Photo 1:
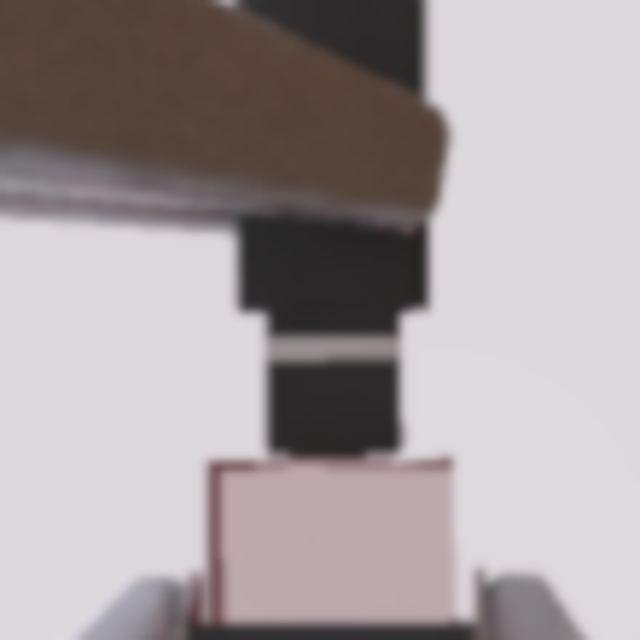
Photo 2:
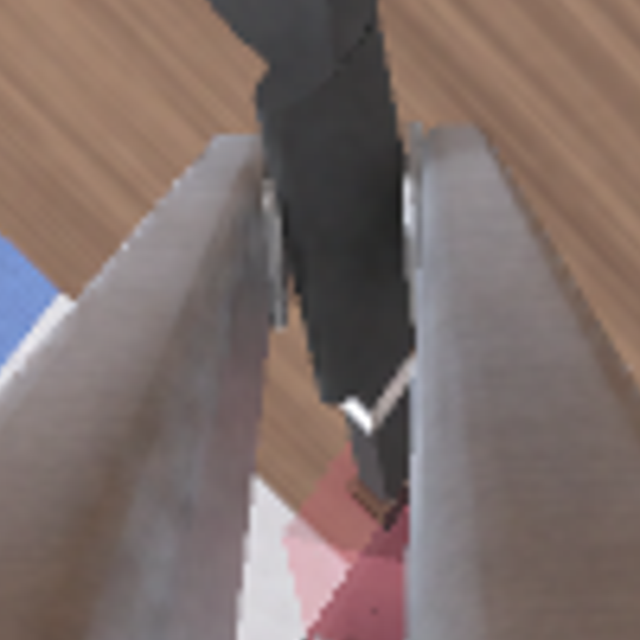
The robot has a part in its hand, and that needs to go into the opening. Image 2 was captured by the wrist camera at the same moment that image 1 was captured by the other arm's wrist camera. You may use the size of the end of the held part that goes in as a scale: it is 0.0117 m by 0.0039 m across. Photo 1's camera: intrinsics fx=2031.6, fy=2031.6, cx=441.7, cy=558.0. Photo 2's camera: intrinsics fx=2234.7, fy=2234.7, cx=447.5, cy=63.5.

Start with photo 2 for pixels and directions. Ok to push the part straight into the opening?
Yes. It's lined up and straight, so guide it straight in.

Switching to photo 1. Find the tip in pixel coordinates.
(335, 456)

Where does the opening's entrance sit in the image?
(334, 464)

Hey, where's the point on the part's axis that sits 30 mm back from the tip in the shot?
(331, 109)

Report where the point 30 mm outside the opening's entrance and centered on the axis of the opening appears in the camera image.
(331, 117)

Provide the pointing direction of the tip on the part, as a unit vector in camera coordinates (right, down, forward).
[0.01, 1.00, -0.03]

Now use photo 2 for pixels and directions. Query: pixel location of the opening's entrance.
(399, 465)

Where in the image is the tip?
(399, 458)

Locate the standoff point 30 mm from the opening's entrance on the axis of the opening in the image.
(339, 168)

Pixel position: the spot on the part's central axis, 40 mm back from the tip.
(316, 50)

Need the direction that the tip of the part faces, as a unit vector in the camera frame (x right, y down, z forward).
[0.14, 0.85, 0.51]

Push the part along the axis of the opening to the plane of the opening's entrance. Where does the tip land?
(400, 464)

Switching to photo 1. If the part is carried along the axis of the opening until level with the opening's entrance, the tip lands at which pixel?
(335, 464)

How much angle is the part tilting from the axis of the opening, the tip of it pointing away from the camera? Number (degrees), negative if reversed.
0.0
